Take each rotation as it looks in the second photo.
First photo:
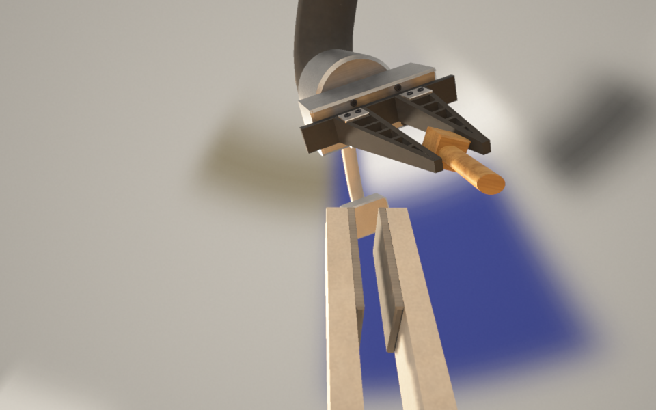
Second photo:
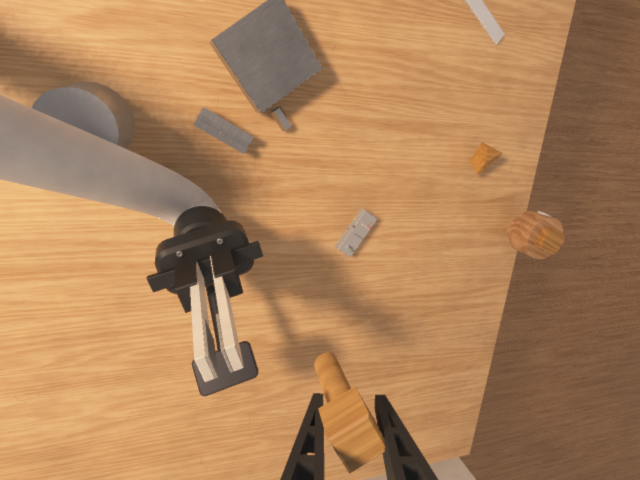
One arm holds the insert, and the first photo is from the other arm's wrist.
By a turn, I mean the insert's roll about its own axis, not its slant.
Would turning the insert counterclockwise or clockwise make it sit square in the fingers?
Clockwise
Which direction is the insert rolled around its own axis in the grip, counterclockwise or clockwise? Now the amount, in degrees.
30 degrees counterclockwise
